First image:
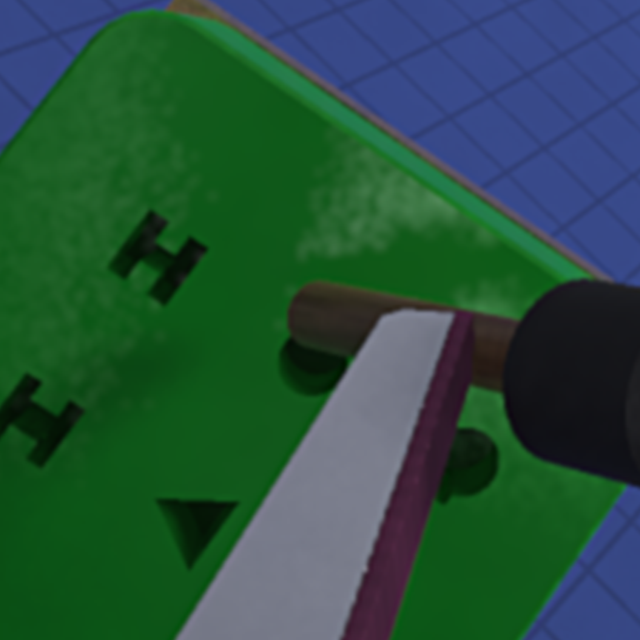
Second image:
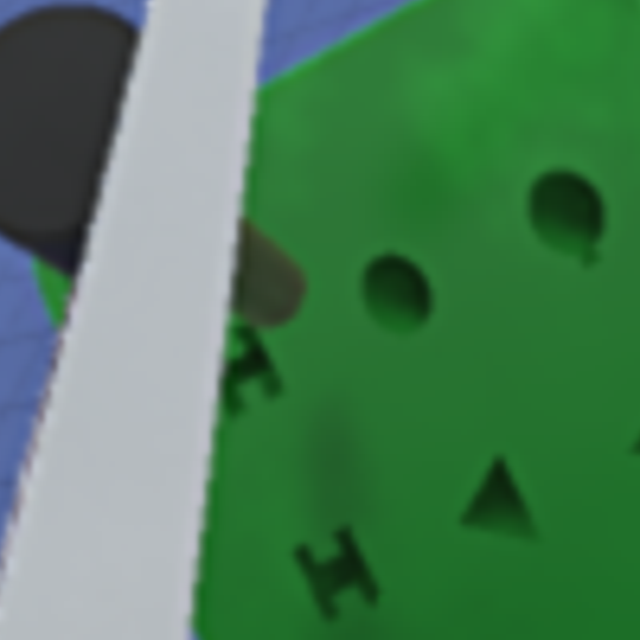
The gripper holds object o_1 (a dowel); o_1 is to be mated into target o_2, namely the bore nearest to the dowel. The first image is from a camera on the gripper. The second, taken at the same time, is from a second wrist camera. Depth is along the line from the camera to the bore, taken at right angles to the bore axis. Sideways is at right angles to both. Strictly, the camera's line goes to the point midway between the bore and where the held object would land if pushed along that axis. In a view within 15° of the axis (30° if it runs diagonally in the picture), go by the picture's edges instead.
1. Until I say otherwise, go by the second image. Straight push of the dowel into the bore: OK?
No. Swing the dowel's back end 16° down in the image and 31° away from the camera, pivoting on its tip. Shift the dowel 4.8 mm down in the image and 2.2 mm towards the camera. Then push it straight in.
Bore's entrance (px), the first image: (313,361)
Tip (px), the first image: (316,314)
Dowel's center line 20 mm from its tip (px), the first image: (469,347)
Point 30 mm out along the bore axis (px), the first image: (291,434)
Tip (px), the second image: (269,289)
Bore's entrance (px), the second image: (396,294)
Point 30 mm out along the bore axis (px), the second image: (145,458)
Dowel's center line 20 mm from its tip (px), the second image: (187,224)
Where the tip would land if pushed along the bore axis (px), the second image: (340,247)
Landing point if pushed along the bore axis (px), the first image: (321,298)
